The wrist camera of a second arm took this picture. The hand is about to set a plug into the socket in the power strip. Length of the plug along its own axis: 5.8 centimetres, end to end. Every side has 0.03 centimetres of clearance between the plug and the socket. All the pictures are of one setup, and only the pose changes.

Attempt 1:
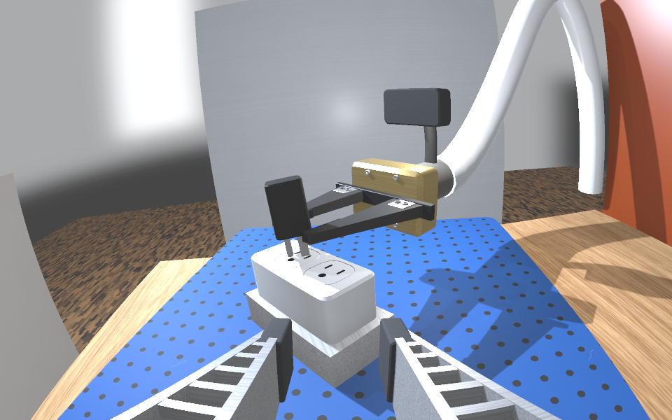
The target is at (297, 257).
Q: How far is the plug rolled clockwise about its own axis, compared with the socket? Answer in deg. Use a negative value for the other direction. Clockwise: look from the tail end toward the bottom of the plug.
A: 30

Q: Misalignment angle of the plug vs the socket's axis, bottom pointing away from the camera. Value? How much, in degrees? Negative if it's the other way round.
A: -4

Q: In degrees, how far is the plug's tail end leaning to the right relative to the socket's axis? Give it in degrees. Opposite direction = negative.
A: -4
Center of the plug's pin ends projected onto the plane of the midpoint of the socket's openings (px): (298, 256)

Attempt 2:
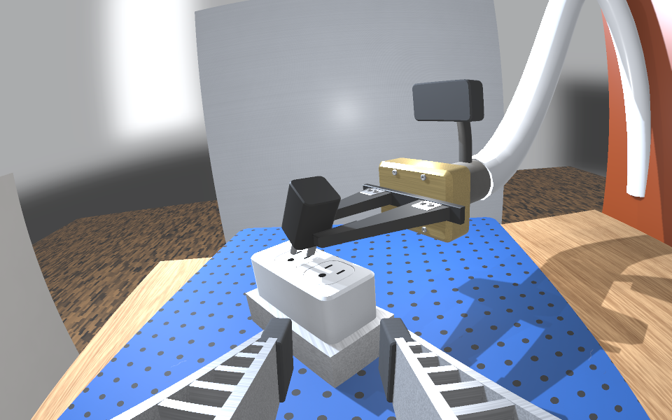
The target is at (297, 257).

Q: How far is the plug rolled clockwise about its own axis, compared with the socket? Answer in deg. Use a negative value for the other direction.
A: 8

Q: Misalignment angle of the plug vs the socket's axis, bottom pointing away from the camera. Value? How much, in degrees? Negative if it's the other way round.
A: 26

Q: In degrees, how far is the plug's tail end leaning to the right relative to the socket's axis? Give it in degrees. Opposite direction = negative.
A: 15
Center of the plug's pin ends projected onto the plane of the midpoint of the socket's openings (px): (301, 258)

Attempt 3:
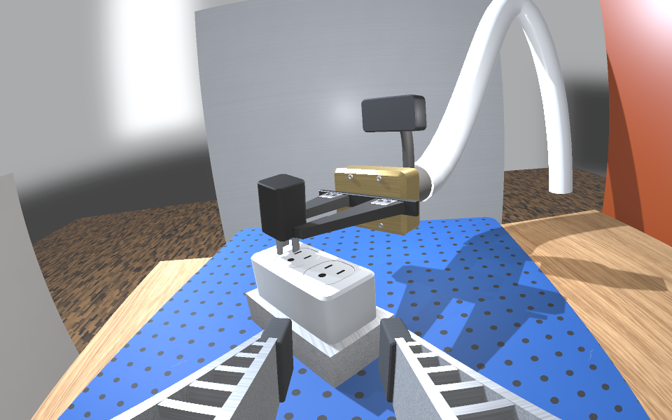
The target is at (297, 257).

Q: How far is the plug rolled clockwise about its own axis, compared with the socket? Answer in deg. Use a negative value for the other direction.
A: -6

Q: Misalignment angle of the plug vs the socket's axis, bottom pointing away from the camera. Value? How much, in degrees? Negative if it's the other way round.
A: 8

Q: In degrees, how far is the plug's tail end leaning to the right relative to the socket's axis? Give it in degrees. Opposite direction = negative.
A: 4
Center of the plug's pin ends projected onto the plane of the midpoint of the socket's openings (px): (286, 253)

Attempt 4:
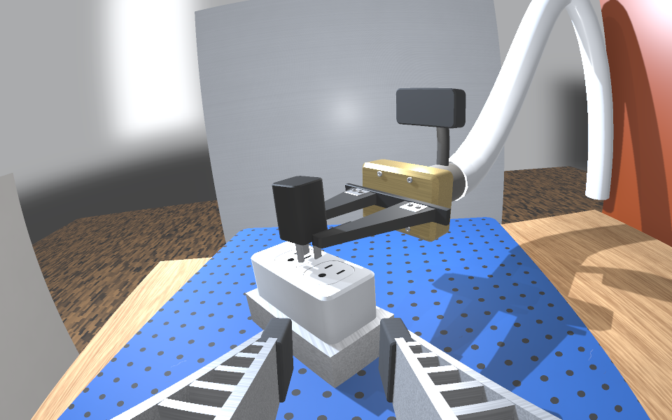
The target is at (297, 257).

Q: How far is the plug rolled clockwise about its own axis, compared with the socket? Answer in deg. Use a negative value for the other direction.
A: -8

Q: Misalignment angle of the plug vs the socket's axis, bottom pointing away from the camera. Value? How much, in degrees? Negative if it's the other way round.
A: 0

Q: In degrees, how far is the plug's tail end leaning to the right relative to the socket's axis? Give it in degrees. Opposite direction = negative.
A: 0
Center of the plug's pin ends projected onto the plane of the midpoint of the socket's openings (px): (307, 262)
